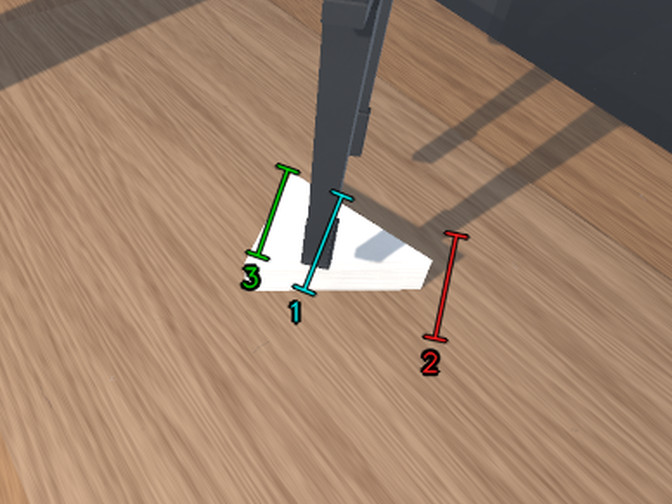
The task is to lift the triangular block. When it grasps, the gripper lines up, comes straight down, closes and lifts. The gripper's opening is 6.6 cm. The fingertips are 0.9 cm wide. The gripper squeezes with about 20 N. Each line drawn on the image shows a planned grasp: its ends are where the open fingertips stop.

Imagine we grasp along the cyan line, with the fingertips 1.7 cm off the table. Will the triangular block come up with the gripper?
Yes.
